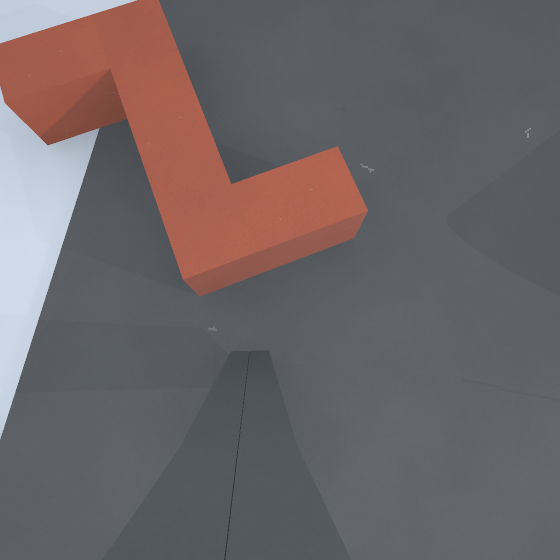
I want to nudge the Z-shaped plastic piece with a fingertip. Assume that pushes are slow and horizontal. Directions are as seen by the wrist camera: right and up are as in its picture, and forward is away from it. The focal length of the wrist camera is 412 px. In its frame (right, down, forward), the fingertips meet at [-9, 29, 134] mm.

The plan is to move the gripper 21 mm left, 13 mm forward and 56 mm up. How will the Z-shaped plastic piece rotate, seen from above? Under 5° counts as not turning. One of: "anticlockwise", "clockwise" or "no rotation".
no rotation
